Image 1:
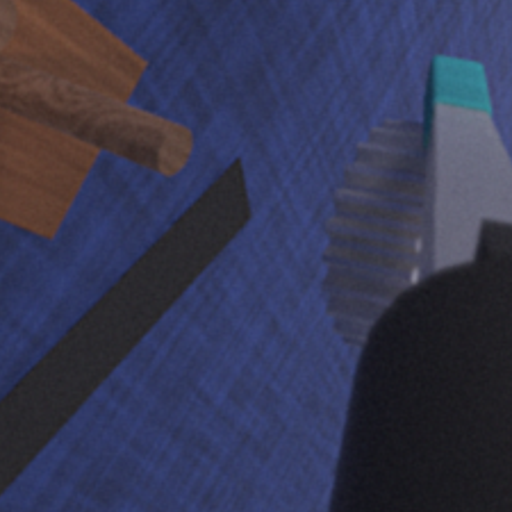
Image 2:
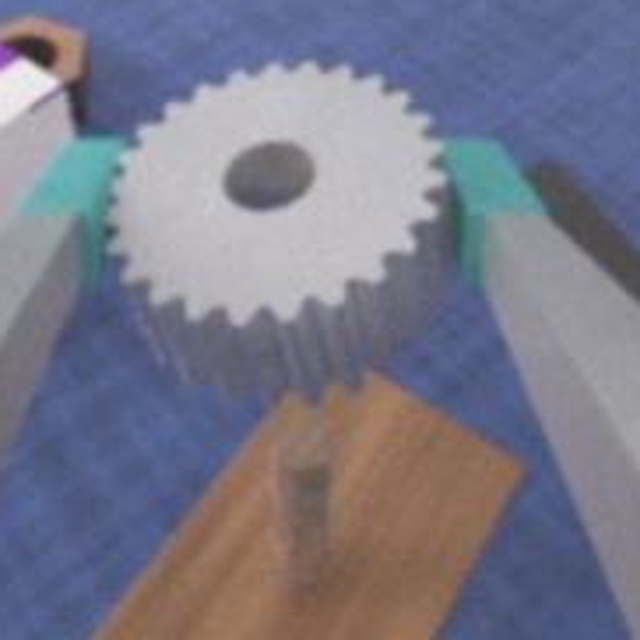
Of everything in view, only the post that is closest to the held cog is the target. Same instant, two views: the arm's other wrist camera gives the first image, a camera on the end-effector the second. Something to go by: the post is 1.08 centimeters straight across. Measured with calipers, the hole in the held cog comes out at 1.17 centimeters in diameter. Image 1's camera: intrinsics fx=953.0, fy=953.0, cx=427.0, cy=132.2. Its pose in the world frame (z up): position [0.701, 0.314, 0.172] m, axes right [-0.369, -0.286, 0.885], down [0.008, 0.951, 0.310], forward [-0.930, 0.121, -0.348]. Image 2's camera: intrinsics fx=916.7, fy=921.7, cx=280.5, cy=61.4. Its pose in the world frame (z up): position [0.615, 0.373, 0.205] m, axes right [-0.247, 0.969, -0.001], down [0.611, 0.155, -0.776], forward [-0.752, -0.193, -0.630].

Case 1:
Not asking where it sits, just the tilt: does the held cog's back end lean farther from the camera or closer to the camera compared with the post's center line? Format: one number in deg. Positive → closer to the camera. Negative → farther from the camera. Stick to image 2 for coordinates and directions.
0.0
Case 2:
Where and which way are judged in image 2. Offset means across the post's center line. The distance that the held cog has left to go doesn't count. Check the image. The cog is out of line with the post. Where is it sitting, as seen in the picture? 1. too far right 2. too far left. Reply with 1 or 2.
2
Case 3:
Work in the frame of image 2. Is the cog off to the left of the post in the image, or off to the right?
It's off to the left.
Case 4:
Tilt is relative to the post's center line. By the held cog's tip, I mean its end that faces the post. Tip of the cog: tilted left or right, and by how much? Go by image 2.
Right by 10.7°
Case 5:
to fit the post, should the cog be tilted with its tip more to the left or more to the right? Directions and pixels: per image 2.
left
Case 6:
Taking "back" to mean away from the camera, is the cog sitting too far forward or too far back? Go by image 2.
too far forward
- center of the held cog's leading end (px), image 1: (380, 232)
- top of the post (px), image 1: (175, 151)
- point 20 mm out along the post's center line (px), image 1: (254, 183)
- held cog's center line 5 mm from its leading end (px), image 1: (404, 236)
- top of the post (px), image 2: (302, 437)
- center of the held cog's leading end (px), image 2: (293, 262)
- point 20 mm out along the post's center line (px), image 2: (304, 370)
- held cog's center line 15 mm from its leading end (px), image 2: (271, 184)
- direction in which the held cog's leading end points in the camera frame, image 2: [0.19, 0.77, 0.62]
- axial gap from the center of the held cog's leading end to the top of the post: 50.3 mm
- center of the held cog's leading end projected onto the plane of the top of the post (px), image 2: (291, 455)
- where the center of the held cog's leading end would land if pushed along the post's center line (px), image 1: (166, 146)
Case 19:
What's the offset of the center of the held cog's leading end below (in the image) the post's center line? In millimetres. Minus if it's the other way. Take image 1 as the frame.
-0.2
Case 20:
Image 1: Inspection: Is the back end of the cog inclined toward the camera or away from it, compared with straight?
The back end is inclined 4.9° toward the camera.
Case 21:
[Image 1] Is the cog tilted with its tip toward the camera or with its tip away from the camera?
It's tilted 4.9° with its tip away from the camera.
